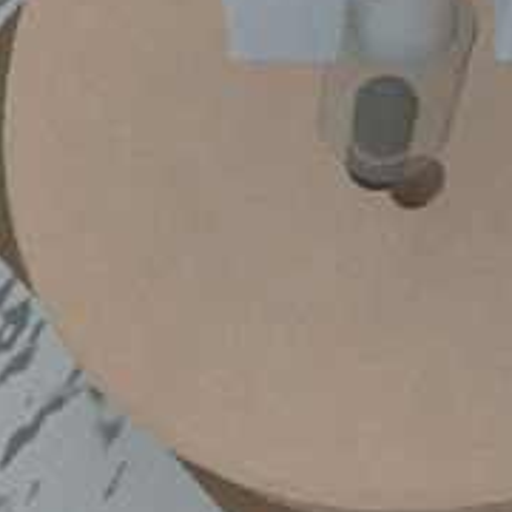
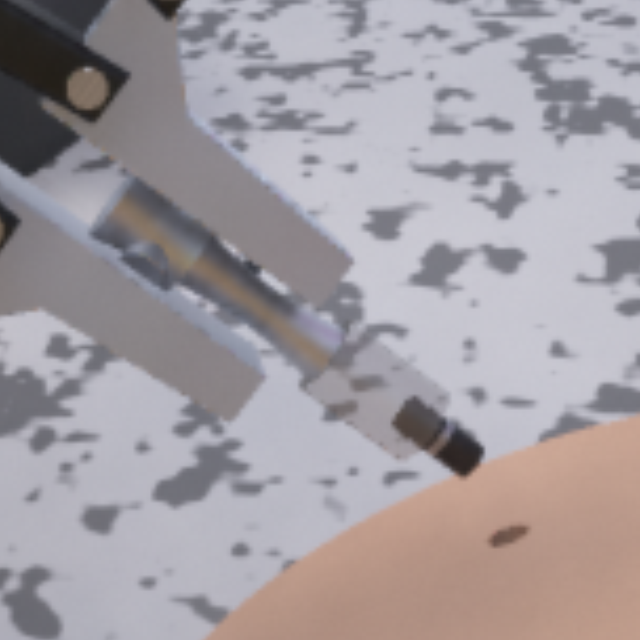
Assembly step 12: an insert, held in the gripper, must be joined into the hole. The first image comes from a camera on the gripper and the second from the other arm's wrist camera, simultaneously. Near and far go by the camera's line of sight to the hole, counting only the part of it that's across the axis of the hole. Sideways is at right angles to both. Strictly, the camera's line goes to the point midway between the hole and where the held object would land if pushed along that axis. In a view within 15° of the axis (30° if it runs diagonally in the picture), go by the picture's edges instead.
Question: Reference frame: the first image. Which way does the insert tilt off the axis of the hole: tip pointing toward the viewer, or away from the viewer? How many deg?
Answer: 19° away
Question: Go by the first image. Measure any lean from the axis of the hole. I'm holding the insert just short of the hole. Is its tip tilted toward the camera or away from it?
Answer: Away from the camera.
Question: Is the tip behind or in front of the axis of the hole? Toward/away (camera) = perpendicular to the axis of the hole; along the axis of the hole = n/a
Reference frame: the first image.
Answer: in front
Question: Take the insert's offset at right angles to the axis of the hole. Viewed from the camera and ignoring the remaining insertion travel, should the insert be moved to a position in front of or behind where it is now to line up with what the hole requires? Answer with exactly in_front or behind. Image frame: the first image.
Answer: behind
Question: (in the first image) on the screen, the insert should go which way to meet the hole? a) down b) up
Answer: b
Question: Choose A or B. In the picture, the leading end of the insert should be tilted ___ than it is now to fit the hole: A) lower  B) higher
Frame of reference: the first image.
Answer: B
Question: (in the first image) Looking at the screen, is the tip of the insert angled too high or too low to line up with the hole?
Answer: Too low
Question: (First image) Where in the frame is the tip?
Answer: (375, 165)
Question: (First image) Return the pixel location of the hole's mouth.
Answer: (416, 180)
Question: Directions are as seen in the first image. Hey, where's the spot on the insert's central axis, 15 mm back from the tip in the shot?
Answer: (393, 72)
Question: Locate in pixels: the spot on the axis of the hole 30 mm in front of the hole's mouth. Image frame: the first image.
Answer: (248, 16)
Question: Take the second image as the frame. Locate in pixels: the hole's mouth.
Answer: (508, 534)
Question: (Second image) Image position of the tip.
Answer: (472, 462)
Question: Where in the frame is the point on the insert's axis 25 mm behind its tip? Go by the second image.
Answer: (306, 340)
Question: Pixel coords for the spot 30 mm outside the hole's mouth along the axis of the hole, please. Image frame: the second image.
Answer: (408, 309)
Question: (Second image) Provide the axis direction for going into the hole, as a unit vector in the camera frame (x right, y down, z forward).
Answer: [0.41, 0.90, 0.13]
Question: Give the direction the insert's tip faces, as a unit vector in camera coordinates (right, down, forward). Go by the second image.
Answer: [0.80, 0.59, 0.09]
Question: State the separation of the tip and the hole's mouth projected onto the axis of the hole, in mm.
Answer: 9.0
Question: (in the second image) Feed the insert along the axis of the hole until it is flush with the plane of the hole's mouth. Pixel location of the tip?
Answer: (502, 528)
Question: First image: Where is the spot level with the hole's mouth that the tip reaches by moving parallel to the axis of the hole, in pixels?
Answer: (419, 207)
